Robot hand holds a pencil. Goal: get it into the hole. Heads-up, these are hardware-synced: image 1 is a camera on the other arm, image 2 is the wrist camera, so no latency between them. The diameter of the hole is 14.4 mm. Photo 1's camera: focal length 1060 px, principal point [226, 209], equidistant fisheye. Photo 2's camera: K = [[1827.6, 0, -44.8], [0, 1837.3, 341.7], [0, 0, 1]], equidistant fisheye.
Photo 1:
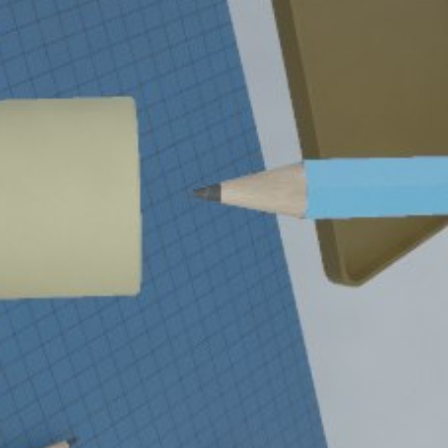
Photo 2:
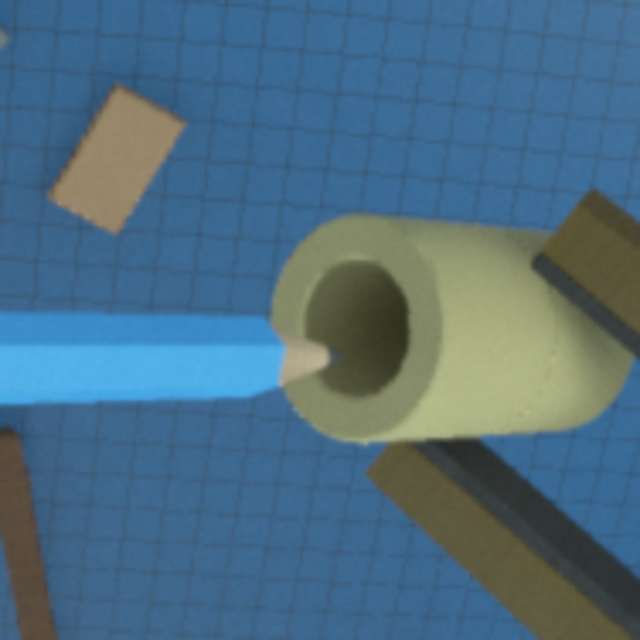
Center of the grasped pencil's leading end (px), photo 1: [192, 193]
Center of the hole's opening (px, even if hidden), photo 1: [136, 195]
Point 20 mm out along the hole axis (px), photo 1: [299, 191]
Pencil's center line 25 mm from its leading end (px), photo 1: [398, 187]
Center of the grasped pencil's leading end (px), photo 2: [339, 356]
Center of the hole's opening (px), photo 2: [353, 328]
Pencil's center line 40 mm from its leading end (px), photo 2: [46, 358]
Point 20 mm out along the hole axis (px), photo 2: [226, 325]
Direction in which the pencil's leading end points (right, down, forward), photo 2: [0.77, 0.00, 0.63]
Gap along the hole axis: 6 mm
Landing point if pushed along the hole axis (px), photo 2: [378, 356]
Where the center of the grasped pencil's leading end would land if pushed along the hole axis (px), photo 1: [137, 195]
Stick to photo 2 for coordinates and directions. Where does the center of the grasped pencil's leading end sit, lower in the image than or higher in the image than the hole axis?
Lower
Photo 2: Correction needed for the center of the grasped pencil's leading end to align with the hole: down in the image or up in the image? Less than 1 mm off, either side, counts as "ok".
Up
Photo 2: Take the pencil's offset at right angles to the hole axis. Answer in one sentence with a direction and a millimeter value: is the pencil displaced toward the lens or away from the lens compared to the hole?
It is displaced 3 mm toward the lens.
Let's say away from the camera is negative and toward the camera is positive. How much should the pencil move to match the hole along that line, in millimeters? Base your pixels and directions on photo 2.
-3 mm
